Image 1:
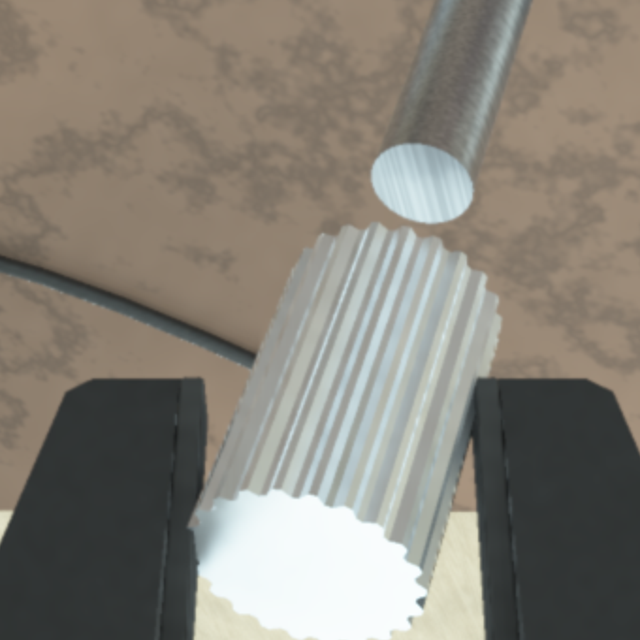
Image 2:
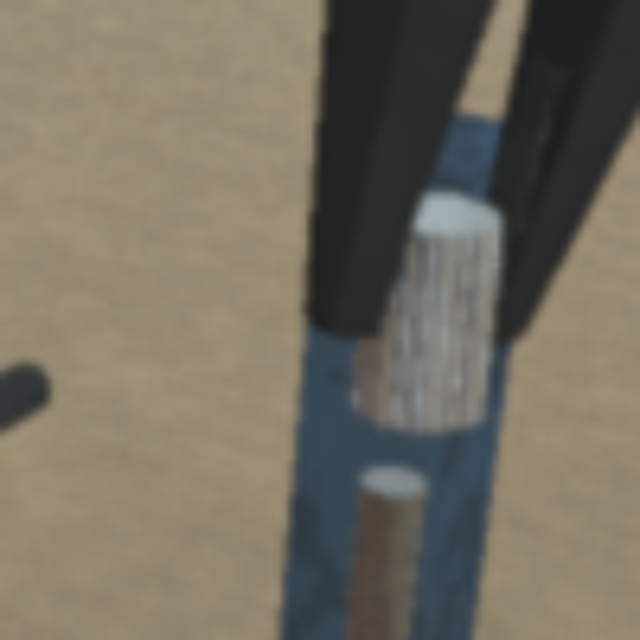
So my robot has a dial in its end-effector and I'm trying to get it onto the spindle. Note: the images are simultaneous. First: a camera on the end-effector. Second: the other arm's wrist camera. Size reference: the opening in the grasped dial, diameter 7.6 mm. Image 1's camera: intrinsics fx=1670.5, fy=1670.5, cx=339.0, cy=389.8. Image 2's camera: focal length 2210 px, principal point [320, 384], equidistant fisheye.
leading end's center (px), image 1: [395, 305]
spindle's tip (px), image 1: [421, 184]
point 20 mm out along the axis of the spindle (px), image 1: [350, 395]
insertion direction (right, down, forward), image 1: [0.25, -0.74, 0.62]
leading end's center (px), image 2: [418, 406]
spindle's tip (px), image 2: [393, 481]
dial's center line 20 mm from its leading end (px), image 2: [433, 236]
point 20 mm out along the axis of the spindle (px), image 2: [411, 318]
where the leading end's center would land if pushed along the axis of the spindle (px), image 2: [409, 486]
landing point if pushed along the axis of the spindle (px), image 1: [428, 205]
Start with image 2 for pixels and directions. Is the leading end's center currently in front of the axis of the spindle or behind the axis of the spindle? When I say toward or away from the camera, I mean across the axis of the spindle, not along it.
in front
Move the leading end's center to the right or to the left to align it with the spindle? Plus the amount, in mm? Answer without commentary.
left, 1.8 mm
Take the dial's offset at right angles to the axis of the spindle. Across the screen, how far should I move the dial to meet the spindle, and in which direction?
1.8 mm to the left
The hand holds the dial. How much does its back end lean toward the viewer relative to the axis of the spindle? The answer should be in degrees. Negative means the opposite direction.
-0.9
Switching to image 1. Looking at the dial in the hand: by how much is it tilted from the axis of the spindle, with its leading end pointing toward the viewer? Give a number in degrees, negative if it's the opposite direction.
-1.5
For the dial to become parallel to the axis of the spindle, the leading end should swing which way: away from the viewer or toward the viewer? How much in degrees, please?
toward, 1.5°
